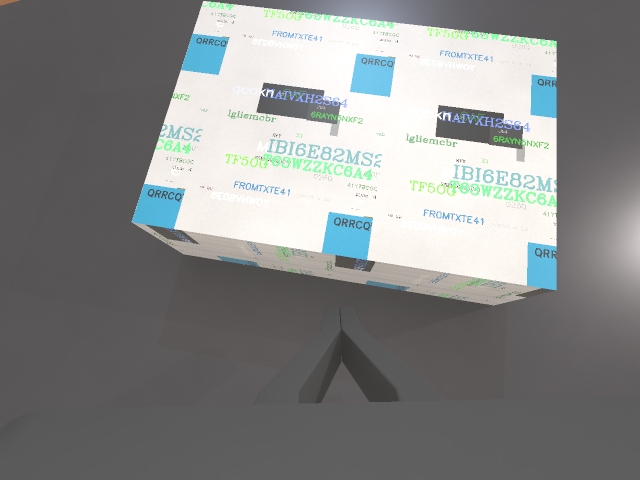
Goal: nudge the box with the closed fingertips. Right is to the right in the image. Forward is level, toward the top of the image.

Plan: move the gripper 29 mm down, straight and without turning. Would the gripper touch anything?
No.
